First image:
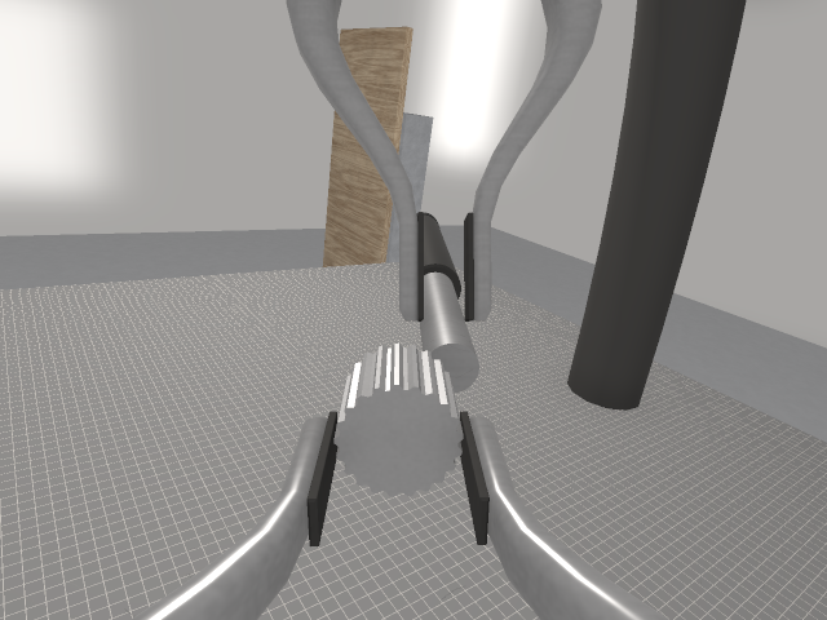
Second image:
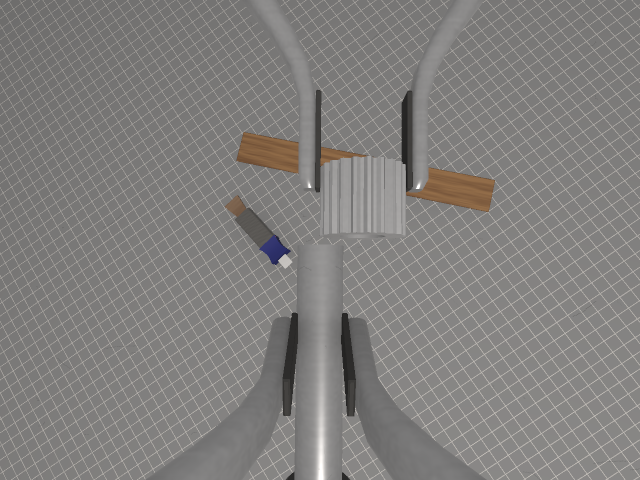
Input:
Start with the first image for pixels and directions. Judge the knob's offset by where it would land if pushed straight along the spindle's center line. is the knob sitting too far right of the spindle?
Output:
no
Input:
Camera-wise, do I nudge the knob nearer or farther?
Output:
nearer
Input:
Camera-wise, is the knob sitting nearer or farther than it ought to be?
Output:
farther
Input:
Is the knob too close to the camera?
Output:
No.
